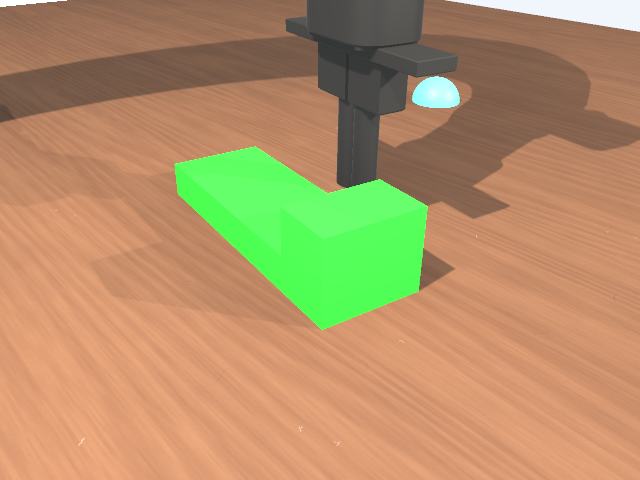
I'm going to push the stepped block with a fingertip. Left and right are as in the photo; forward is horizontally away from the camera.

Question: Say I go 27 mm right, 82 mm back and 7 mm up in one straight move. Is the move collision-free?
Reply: No
